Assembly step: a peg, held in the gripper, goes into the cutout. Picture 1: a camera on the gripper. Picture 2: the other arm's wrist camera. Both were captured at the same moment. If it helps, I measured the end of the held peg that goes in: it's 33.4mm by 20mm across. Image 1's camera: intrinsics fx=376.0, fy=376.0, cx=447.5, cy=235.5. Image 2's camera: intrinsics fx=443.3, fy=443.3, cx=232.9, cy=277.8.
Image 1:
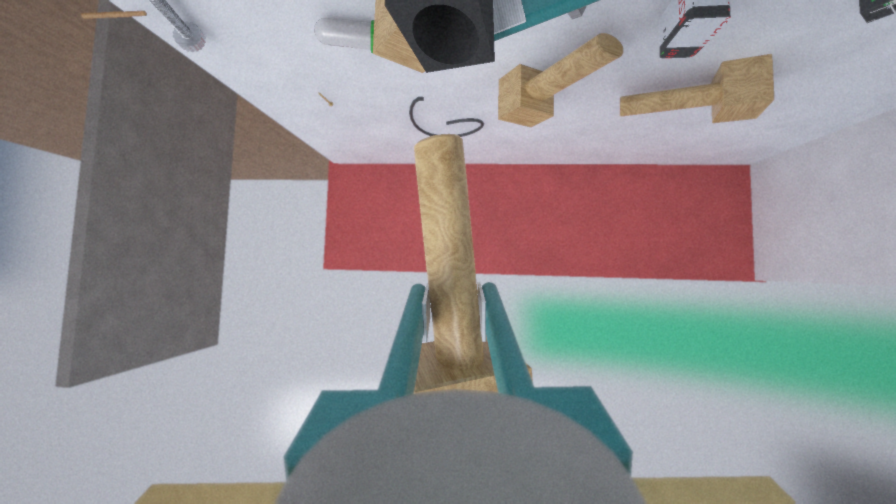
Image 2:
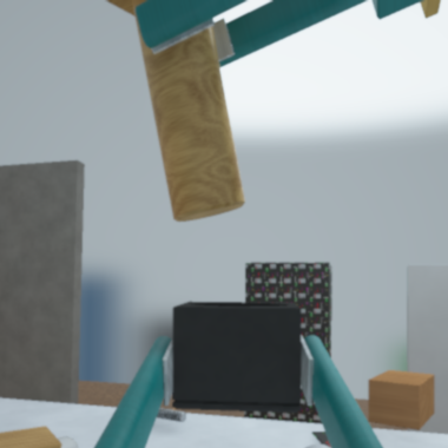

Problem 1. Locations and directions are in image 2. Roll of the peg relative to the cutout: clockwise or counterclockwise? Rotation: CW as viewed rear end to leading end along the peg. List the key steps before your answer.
Across its leading end, its midline runs from [180, 221] to [240, 205]
Matched to the cutout, that would run from [172, 221] to [245, 206]
So it's rolled about 28° clockwise
Final answer: clockwise
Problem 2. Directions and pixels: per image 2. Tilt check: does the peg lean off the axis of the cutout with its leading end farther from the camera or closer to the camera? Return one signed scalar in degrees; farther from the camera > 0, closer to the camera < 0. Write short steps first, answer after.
If it were straight, the peg would be seen about 98° from end-on
It's seen about 97° from end-on
Its rear end leans 98 - 97 = 1° closer to the camera, so its leading end points farther from the camera
Final answer: 1
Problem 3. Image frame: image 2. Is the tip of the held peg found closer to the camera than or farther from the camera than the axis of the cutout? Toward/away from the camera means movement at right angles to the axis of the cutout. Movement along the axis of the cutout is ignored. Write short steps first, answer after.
Image 2: leading end at [208, 213], cutout at [239, 304]
Image 1: leading end at [437, 141], cutout at [446, 38]
Let g be the gap along the axis, d the offset away from image 2's camera, and s the offset to the right in image 2
s ≈ -12.3 mm
In image 2 it looks 36.6 mm out along the axis: 1.0 g + 0.06 d = 36.6
In image 1 it looks -4.7 mm across the axis (right is positive): -0.94 d - 0.34 s = -4.7
Solving: g = 36.0 mm, d = 9.4 mm
Final answer: farther
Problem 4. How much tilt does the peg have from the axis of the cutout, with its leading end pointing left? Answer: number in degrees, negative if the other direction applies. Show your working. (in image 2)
Leading end at [208, 213]
50 mm back along its center line: [185, 91]
If it were straight, that would be at [209, 90]
The difference has a component of 23.8 px left
At about 2.48 px/mm, that's 23.8 / 2.48 = 9.6 mm
Its rear end leans asin(9.6 / 50) = 11° that way, so its leading end points right
Final answer: -11
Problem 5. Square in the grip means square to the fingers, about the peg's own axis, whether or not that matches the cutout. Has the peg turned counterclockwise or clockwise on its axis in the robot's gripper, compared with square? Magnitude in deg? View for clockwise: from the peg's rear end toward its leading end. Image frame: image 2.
14° clockwise
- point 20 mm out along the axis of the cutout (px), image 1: [447, 87]
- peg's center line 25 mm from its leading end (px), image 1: [443, 201]
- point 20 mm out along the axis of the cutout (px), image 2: [239, 252]
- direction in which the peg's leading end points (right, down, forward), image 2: [0.18, 0.98, 0.02]
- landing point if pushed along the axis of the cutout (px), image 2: [208, 302]
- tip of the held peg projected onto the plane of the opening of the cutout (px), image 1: [436, 59]
